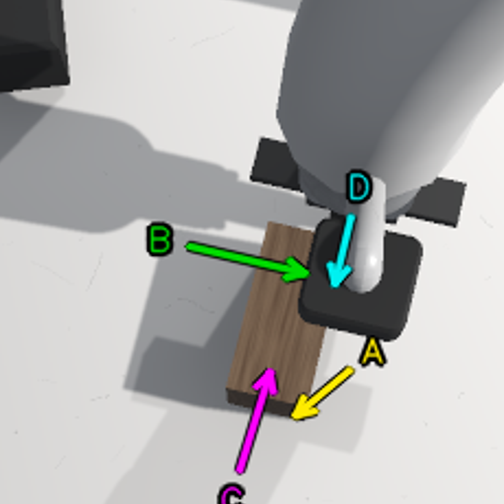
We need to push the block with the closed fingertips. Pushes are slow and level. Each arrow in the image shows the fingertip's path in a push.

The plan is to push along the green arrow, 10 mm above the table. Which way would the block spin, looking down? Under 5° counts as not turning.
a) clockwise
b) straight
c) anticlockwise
a
